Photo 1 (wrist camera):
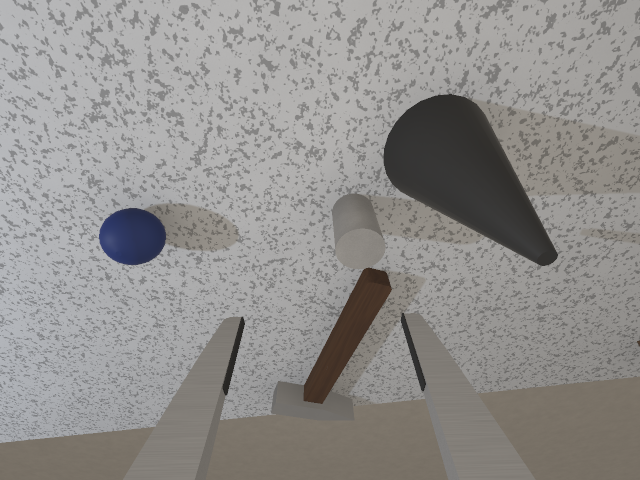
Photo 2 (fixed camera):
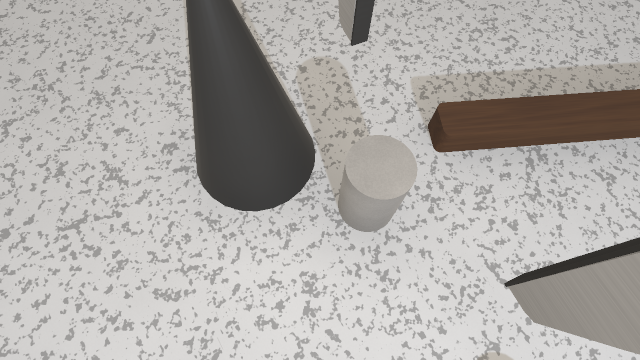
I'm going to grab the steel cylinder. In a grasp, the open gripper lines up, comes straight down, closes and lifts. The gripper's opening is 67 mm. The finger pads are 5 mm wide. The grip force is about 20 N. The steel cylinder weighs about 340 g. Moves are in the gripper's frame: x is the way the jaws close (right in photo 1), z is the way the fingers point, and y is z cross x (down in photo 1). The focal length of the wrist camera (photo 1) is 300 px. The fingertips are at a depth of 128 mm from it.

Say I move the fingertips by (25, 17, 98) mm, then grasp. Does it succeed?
Yes

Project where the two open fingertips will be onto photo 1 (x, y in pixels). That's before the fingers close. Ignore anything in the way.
(308, 229) and (400, 227)

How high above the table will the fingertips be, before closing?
25 mm

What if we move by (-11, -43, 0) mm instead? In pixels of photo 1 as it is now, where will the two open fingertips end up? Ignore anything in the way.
(191, 235) and (384, 231)

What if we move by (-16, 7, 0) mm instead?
(209, 330) and (362, 327)

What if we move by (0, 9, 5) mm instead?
(249, 324) and (395, 321)

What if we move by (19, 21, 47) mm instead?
(297, 281) and (409, 278)
